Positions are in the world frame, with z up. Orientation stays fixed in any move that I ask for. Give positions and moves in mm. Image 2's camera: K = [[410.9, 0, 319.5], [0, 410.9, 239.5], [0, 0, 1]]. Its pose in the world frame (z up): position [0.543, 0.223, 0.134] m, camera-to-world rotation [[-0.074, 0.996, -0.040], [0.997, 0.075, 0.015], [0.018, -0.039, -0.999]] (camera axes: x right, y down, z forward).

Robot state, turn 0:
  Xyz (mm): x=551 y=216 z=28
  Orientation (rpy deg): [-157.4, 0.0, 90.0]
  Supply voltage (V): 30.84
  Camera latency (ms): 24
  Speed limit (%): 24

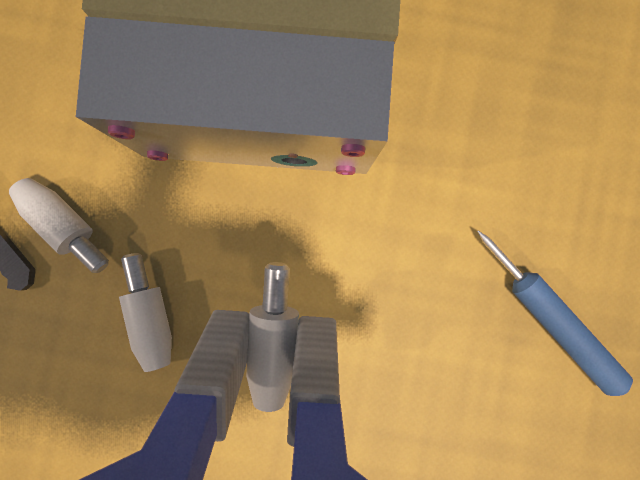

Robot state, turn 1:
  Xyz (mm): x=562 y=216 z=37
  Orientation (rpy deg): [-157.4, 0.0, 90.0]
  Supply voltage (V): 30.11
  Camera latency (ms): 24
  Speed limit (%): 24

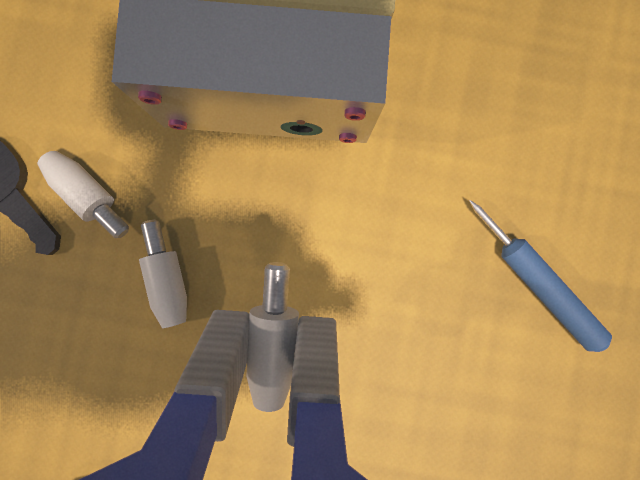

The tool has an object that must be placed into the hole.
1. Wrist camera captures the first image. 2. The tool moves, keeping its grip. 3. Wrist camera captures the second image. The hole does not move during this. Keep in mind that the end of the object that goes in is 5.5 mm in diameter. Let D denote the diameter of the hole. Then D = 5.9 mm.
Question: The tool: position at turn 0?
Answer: x=551 y=216 z=28
